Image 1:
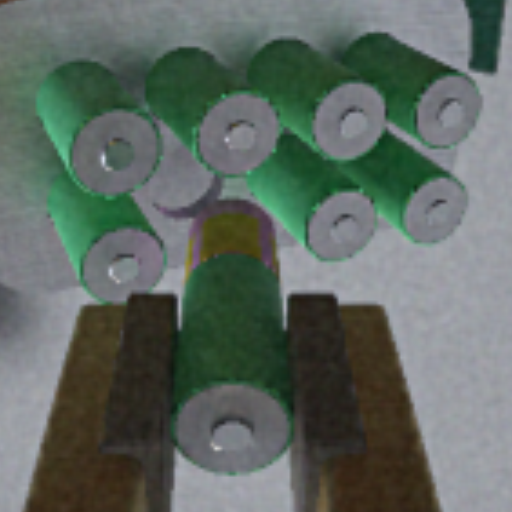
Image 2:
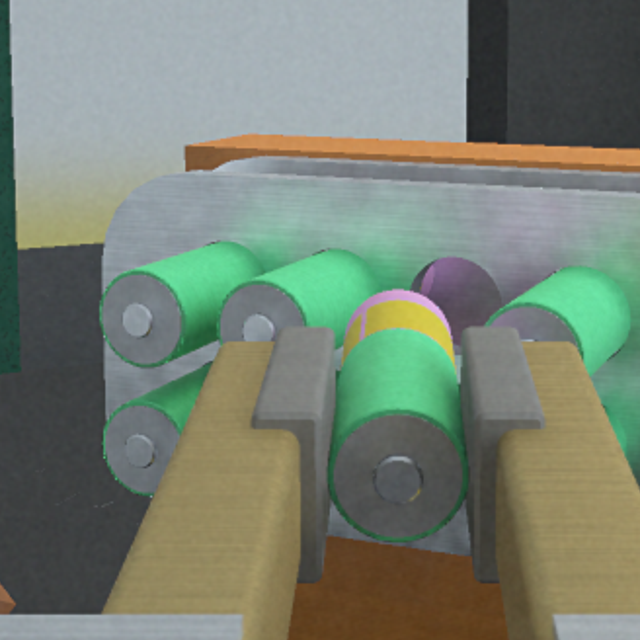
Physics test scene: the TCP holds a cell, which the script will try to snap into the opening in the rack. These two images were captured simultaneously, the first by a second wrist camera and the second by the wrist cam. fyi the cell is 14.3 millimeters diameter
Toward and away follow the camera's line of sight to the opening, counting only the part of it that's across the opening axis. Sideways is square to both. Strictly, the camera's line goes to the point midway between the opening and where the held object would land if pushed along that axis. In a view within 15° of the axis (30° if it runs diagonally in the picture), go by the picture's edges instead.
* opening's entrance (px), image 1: (187, 183)
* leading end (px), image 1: (232, 237)
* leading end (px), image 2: (398, 341)
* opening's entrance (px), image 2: (454, 305)
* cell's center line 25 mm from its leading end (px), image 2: (398, 398)
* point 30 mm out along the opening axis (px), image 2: (378, 350)
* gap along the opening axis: 23.2 mm
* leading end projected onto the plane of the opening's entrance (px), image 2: (454, 307)
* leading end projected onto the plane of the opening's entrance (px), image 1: (187, 182)
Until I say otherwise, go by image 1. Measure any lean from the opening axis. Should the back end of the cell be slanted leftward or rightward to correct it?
It should be slanted rightward.
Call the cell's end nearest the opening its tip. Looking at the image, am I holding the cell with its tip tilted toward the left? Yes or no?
No
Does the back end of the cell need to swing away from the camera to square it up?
Yes
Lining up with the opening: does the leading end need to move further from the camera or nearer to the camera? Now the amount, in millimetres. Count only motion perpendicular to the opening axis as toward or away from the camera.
0.2 mm further
